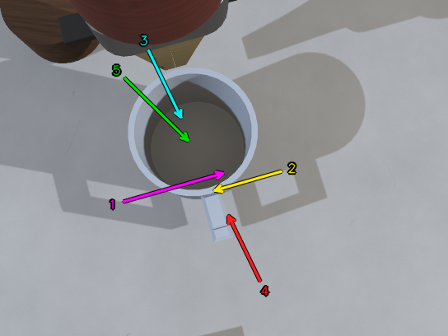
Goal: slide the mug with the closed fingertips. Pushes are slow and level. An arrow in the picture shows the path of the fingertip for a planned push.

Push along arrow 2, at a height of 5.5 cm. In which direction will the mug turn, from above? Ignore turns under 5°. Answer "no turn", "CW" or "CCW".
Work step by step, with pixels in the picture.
The push goes from (281, 171) to (215, 190).
In the picture, it goes mostly left.
The center of mass is at (198, 150). Projected to the push's height, it's at (197, 146).
The push's line passes below the center of mass.
Pushing left, below the center of mass, turns it clockwise.
Answer: CW
